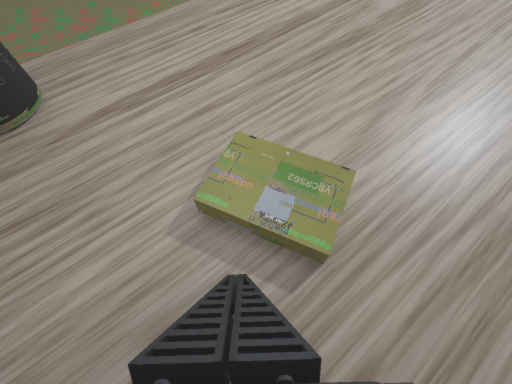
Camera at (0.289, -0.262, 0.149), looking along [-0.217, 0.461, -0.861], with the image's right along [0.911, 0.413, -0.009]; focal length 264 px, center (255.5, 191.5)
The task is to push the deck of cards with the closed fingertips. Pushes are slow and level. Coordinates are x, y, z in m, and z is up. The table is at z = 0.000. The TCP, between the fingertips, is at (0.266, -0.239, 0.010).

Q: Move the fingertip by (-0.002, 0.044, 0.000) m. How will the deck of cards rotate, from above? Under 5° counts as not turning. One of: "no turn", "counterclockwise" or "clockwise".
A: no turn

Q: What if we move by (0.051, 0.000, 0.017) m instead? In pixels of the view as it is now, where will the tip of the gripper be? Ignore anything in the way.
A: (345, 322)
